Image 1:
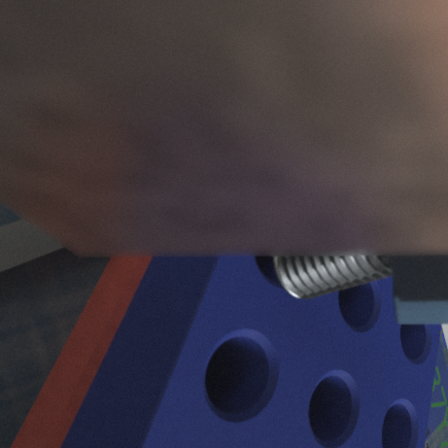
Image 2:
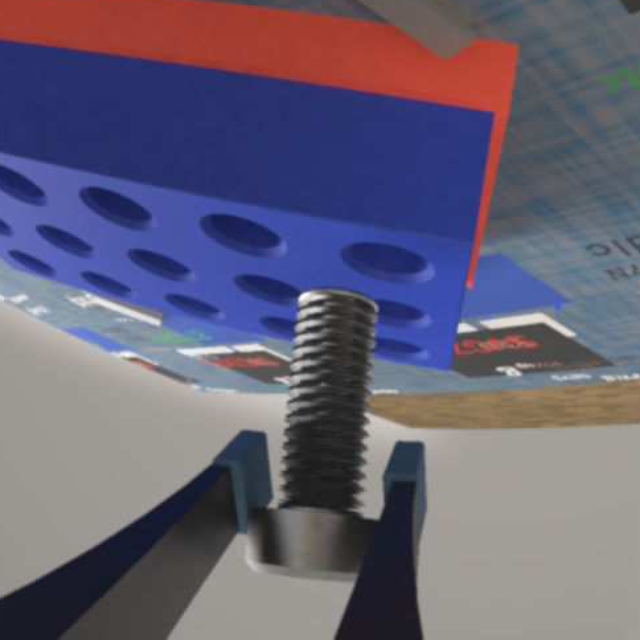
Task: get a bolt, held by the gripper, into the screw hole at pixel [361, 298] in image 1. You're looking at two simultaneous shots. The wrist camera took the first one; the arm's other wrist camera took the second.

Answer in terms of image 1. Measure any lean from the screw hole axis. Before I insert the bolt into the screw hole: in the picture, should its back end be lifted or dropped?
Dropped
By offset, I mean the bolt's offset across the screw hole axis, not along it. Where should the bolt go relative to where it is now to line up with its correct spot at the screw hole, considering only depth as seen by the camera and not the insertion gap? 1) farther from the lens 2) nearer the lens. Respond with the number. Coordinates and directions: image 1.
1
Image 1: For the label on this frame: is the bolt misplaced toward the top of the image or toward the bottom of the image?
Top
